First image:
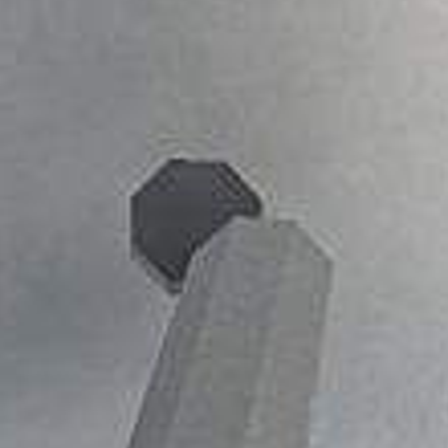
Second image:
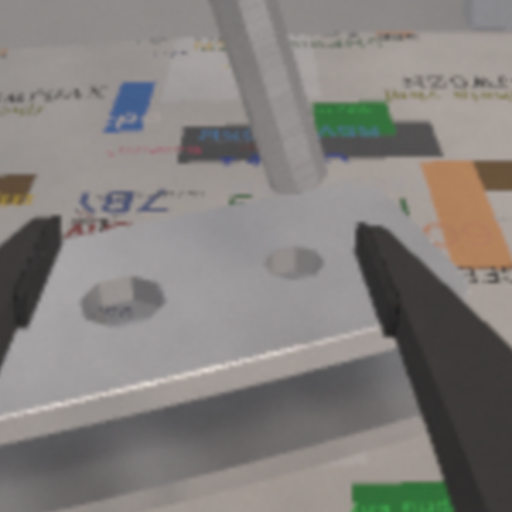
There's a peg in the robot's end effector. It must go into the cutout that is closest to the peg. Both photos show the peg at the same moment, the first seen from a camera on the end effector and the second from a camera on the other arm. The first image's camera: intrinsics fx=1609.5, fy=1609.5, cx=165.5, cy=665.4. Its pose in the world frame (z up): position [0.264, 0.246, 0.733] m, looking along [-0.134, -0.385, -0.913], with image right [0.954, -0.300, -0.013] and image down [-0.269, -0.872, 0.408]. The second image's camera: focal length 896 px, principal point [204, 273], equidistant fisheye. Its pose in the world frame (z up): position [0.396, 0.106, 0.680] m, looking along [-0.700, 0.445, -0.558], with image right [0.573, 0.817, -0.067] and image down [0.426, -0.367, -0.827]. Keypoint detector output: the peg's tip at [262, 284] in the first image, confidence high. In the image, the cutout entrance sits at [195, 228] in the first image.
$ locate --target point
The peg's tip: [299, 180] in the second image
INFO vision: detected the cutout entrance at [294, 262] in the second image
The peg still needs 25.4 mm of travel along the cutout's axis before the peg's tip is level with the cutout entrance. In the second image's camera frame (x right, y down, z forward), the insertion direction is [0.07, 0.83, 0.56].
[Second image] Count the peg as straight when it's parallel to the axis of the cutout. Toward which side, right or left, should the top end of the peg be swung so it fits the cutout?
right

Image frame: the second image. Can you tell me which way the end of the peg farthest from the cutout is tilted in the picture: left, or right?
Left

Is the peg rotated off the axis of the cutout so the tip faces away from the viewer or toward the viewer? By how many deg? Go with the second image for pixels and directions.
3° toward
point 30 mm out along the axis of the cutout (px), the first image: [196, 283]

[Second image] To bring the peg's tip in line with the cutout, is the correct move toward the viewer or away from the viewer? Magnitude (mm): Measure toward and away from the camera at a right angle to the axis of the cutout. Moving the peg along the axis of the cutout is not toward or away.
5.8 mm away
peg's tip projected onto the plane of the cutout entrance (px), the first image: [252, 237]
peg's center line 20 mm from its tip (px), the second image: [274, 98]
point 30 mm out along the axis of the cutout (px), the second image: [292, 150]
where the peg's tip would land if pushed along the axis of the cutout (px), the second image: [300, 276]
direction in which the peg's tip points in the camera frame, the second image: [0.31, 0.82, 0.48]
